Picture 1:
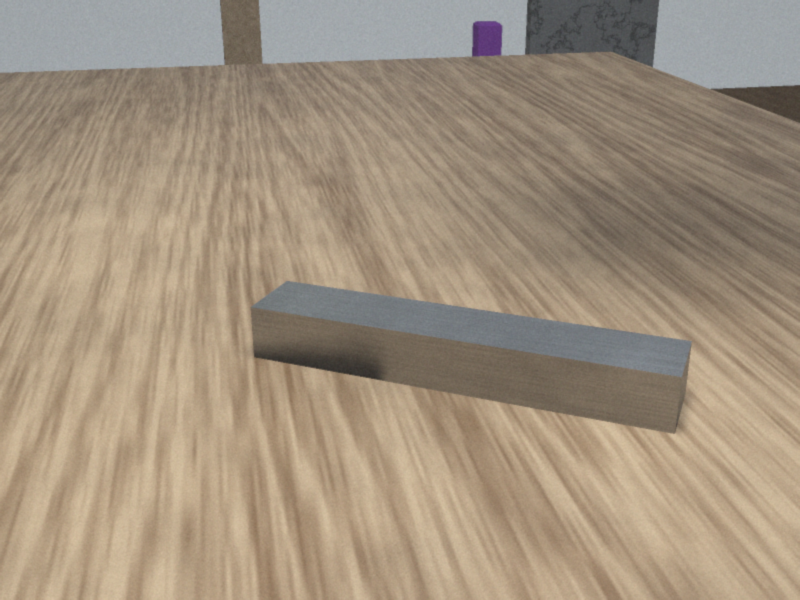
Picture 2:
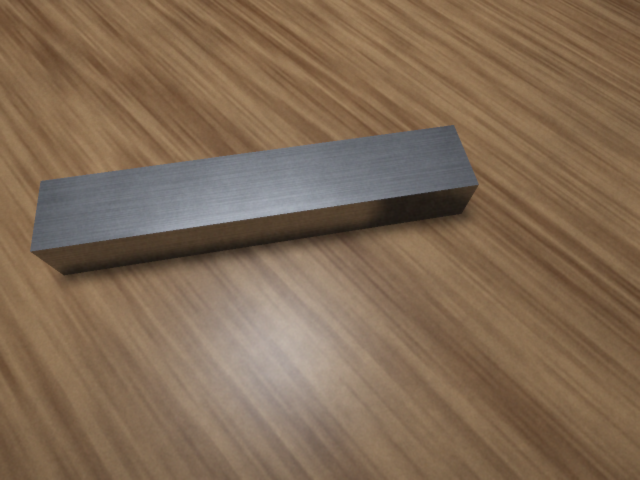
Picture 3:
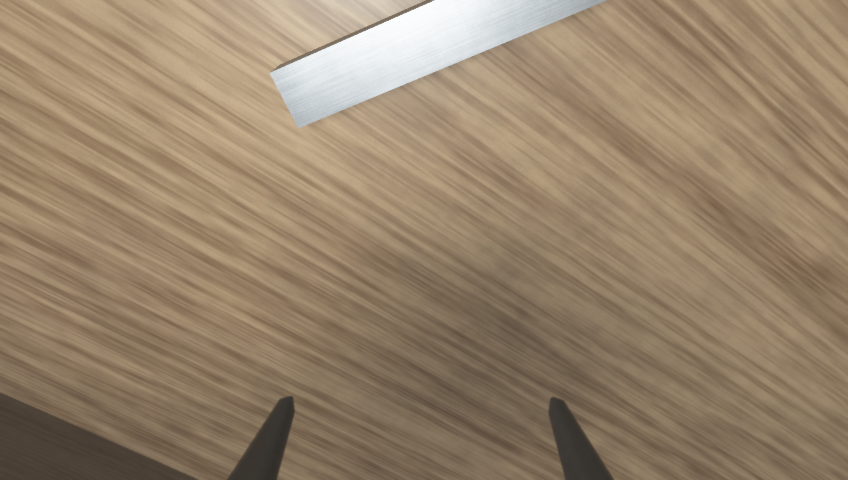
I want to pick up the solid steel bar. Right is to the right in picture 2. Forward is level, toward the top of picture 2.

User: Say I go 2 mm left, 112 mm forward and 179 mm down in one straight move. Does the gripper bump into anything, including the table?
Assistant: No
